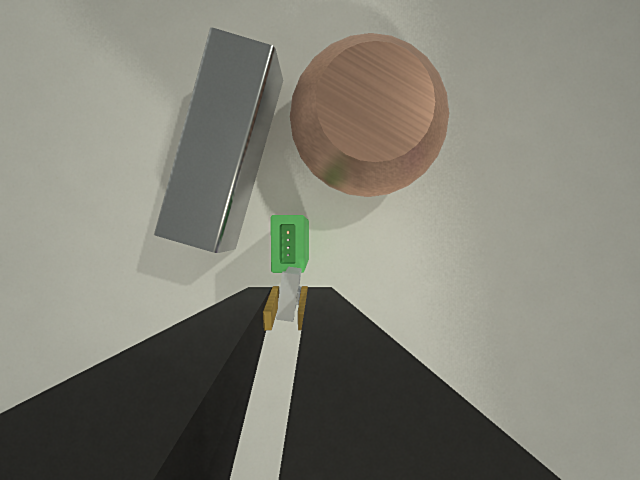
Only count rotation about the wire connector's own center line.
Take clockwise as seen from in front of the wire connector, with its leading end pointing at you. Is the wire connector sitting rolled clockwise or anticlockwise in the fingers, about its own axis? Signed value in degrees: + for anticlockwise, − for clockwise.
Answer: 8

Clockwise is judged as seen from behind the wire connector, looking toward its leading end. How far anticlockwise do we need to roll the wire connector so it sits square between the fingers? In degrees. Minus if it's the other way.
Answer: 8

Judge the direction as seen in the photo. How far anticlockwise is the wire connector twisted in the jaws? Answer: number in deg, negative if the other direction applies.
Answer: -8
